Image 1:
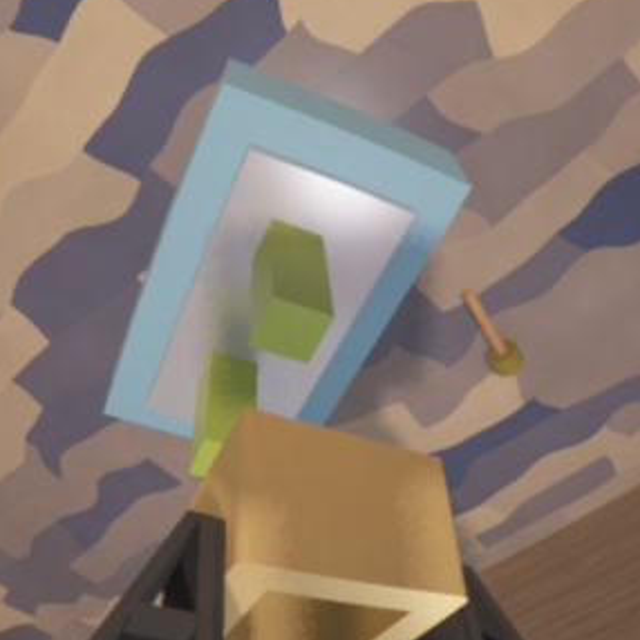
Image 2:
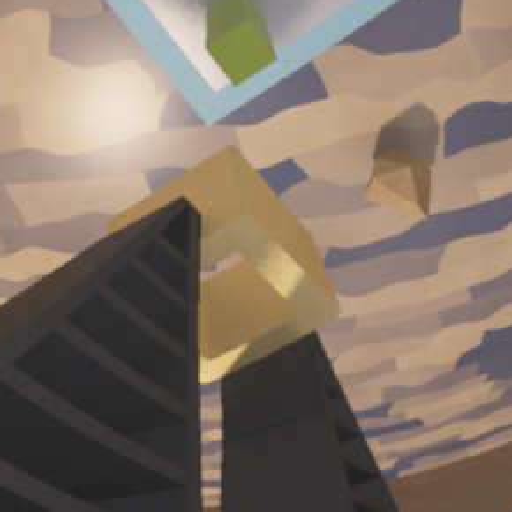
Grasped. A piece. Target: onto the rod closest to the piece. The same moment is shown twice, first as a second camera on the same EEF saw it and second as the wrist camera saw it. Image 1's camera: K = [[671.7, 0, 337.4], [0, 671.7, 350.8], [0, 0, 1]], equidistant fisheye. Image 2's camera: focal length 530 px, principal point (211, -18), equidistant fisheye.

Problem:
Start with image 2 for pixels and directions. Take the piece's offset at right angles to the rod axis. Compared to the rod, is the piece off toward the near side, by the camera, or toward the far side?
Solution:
Toward the far side, 13.0 mm.

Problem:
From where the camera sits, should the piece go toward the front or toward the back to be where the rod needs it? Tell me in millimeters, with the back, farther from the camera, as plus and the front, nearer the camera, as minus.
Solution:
-13.0 mm

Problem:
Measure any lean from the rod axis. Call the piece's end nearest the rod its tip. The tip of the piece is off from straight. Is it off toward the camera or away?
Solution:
away

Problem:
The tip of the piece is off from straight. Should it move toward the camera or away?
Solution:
toward

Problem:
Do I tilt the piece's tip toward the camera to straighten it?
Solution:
Yes.

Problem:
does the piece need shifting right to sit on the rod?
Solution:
yes

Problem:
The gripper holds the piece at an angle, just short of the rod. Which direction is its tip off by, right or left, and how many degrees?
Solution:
Left, 4 degrees

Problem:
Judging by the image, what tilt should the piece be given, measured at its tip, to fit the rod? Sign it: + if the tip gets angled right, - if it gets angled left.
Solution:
4°
